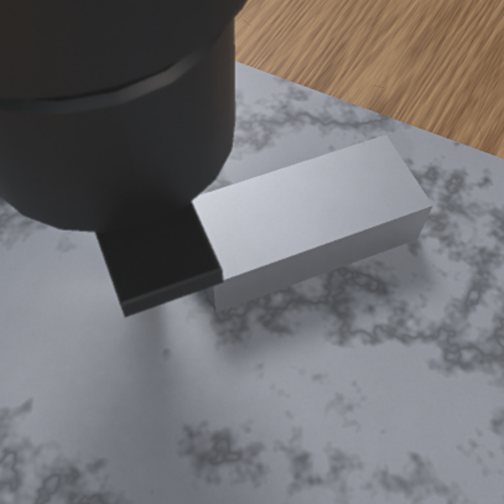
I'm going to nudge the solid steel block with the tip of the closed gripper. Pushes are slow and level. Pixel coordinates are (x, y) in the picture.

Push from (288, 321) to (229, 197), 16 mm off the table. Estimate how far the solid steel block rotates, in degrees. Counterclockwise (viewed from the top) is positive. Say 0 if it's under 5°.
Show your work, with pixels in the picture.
In the picture, it goes mostly up.
The center of mass is at (303, 221). Projected to the push's height, it's at (304, 212).
The push's line passes left of the center of mass.
Pushing up, left of the center of mass, turns it clockwise.
Answer: -45
